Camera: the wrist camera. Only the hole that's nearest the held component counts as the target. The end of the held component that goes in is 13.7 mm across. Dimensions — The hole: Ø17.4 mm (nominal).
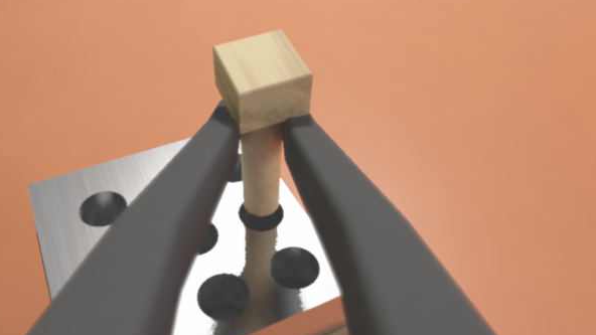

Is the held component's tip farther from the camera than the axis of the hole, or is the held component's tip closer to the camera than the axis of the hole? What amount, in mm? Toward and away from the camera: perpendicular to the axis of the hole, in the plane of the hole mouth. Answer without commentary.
farther, 4.1 mm

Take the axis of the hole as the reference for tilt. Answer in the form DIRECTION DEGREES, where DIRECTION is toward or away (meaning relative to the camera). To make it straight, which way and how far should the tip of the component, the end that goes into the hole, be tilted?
toward 8

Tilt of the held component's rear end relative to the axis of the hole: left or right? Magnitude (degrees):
left, 1 degree

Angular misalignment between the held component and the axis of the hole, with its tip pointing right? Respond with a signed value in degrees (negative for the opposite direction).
1

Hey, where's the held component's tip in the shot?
(261, 200)

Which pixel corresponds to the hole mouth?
(261, 212)

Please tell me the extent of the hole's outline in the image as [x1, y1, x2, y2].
[237, 195, 284, 231]

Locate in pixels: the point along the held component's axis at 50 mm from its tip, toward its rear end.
(261, 108)

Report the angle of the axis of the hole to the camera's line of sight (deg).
41 degrees

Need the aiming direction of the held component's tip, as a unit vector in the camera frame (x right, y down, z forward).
[0.00, 0.69, 0.73]

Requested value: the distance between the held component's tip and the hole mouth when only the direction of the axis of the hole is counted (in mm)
2.2 mm

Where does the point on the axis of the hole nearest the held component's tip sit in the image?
(261, 208)

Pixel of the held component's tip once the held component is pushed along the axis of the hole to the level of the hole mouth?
(261, 204)
